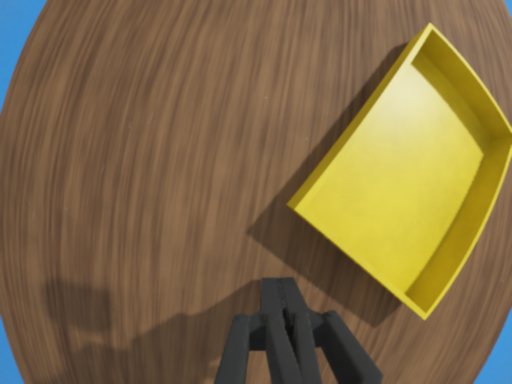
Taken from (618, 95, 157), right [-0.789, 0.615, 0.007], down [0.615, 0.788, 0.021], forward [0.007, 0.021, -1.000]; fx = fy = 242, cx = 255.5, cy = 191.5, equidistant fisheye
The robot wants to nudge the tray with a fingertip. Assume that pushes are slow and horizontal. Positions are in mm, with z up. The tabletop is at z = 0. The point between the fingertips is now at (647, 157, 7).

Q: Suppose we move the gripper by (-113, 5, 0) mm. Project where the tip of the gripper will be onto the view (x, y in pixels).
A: (404, 189)

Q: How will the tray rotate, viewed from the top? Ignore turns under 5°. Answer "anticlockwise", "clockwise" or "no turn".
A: no turn
